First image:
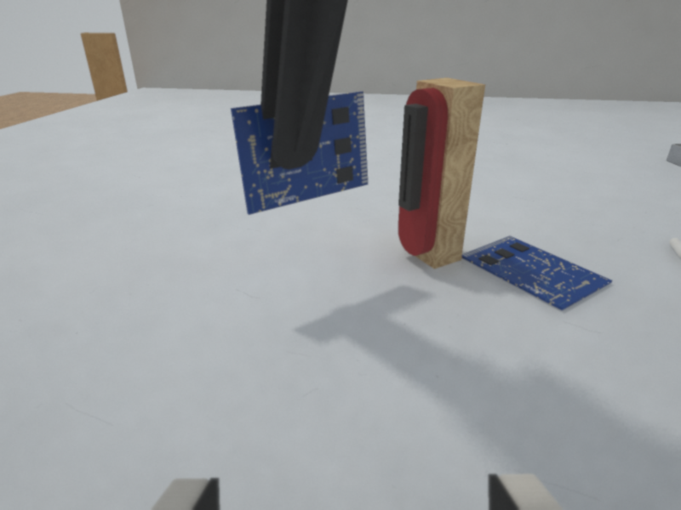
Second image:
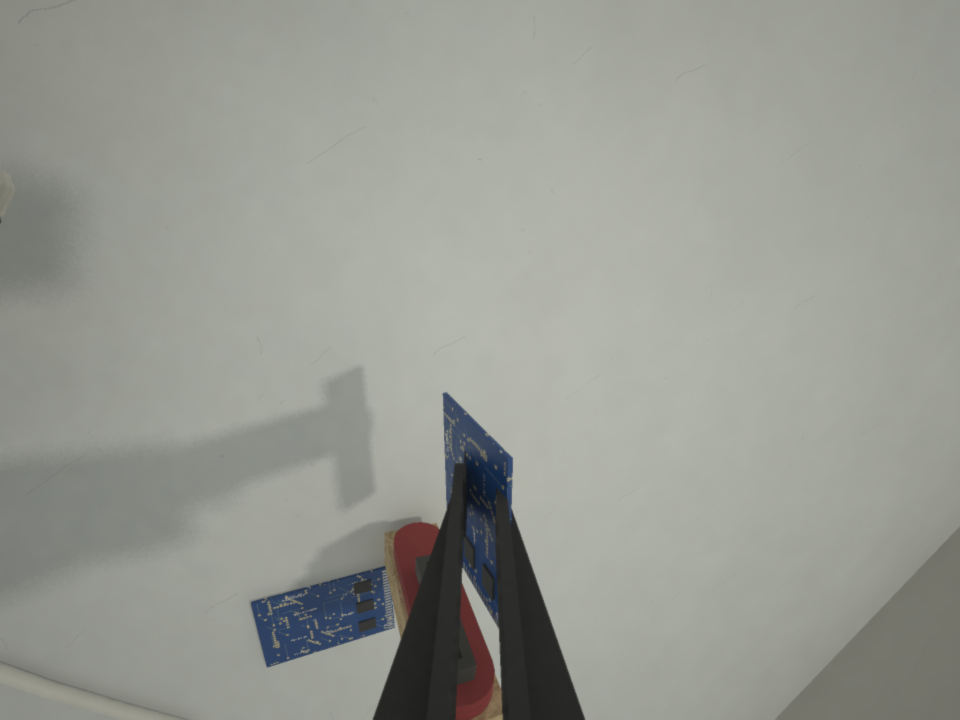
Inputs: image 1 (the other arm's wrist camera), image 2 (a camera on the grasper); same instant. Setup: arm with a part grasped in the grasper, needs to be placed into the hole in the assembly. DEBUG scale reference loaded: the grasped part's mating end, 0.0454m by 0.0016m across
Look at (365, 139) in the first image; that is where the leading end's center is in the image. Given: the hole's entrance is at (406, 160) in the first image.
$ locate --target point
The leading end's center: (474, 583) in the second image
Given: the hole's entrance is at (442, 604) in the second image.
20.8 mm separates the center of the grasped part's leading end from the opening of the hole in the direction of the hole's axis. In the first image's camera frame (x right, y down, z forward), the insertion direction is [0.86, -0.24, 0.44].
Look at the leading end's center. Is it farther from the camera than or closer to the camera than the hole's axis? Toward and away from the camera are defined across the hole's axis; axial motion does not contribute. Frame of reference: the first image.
Farther
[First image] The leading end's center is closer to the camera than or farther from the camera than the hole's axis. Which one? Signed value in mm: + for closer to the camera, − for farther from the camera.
-3.4
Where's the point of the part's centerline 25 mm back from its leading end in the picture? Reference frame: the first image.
(322, 147)
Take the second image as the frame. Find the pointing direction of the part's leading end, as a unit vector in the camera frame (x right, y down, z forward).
[0.00, 0.93, 0.37]
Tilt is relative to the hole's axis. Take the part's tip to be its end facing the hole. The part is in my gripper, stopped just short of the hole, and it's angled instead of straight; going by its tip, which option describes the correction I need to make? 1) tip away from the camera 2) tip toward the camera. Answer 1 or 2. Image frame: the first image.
2
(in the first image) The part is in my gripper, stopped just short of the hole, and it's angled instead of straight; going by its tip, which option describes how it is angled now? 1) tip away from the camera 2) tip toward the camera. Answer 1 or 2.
1
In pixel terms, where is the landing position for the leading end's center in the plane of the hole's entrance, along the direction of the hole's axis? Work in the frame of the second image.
(470, 625)
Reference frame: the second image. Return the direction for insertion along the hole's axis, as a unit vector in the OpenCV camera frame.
[-0.07, 0.94, 0.34]
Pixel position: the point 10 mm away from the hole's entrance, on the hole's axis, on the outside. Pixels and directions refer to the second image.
(443, 585)
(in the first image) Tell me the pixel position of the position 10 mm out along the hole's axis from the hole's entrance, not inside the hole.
(391, 163)
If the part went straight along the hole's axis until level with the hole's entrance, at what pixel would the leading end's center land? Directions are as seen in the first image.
(399, 134)
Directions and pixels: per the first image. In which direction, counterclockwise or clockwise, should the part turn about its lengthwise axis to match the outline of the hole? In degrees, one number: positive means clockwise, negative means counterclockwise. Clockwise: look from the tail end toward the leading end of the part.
7
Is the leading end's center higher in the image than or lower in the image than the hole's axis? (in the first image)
Higher
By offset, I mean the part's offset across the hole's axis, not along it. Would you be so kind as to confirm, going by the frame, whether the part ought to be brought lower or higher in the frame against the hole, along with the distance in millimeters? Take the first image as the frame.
Lower, 13.7 mm
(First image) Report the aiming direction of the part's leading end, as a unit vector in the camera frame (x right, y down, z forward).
[0.82, -0.28, 0.50]
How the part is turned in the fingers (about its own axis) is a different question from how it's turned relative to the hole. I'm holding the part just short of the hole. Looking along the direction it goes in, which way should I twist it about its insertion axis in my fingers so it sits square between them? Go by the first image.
Clockwise
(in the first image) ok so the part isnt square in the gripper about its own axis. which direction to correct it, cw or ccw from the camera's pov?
cw
